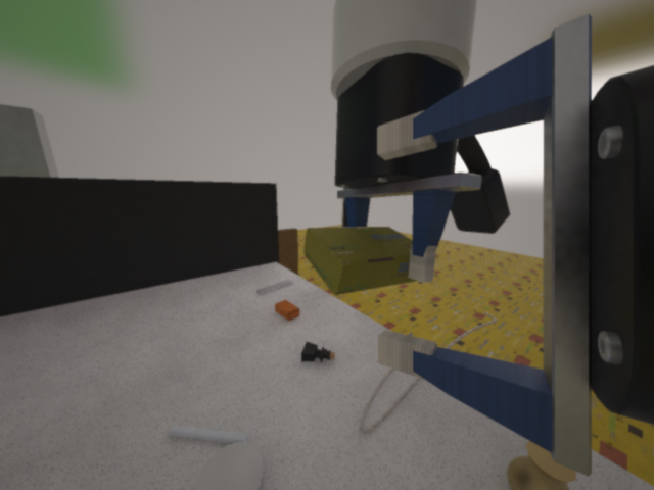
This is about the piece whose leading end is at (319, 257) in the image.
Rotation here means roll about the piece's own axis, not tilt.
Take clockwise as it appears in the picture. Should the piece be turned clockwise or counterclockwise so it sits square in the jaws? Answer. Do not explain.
Counterclockwise
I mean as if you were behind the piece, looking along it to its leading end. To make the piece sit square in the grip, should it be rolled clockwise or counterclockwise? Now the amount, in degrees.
18° clockwise
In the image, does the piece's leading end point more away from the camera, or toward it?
Toward
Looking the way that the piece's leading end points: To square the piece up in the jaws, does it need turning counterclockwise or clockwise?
Clockwise
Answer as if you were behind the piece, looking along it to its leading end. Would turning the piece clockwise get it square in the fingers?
Yes
